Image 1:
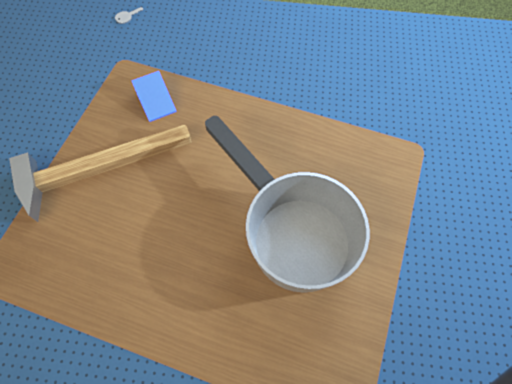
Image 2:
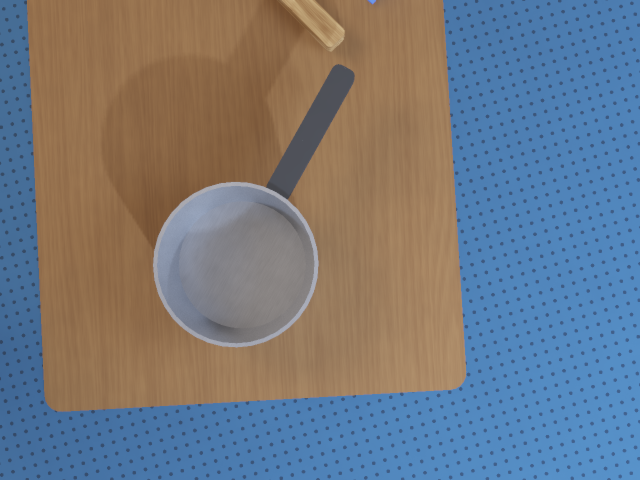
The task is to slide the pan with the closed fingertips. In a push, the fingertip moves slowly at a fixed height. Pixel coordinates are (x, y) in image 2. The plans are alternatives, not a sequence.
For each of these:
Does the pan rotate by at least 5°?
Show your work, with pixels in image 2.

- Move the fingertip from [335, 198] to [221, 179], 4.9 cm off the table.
Center of mass: [244, 257]
Looking along the push, its line passes 6.6 cm right of the center of mass.
Pushing on the right turns it counterclockwise.
Answer: Yes

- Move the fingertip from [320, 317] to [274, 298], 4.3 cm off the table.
Center of mass: [244, 257]
Looking along the push, its line passes 2.3 cm left of the center of mass.
Pushing on the left turns it clockwise.
Answer: Yes
